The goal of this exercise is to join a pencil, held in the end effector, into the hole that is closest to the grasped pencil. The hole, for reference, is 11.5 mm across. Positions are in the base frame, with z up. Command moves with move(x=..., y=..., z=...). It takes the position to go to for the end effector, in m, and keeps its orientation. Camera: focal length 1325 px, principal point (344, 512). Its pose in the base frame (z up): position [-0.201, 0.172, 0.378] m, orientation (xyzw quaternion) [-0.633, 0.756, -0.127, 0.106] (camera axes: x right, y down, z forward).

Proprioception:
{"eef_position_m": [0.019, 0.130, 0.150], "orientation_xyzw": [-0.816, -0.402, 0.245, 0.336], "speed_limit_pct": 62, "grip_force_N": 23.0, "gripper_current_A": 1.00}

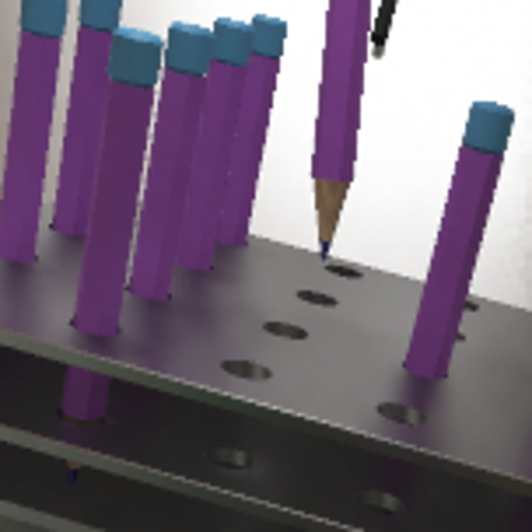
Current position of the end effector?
[0.019, 0.130, 0.150]
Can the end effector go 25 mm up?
move(x=0.019, y=0.130, z=0.175)
